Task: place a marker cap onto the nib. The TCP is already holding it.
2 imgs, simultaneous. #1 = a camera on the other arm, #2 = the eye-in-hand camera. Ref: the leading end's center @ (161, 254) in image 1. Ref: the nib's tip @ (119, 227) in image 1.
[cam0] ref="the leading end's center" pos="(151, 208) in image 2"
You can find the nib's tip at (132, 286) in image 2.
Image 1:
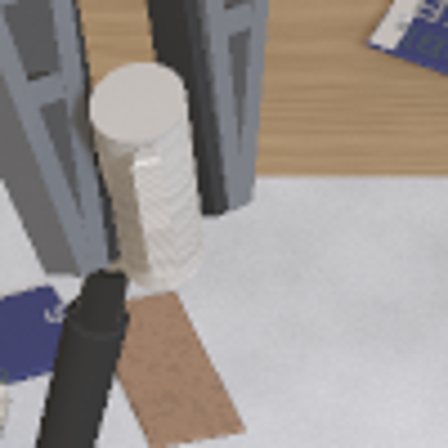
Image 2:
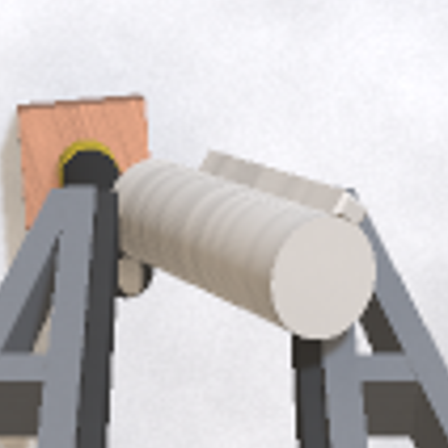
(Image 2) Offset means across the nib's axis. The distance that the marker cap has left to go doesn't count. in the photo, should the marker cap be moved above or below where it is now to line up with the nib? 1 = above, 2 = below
2

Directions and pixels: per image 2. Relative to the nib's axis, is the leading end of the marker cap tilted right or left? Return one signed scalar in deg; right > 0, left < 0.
-21

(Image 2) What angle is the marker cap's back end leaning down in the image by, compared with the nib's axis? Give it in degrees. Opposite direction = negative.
+1
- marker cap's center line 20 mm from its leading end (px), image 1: (147, 167)
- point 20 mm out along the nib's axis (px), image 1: (148, 111)
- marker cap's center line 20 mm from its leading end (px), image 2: (248, 247)
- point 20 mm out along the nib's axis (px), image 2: (152, 337)
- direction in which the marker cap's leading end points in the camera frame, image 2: [-0.48, -0.03, 0.87]
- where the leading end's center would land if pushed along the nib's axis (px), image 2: (148, 202)
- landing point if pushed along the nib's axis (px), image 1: (156, 272)
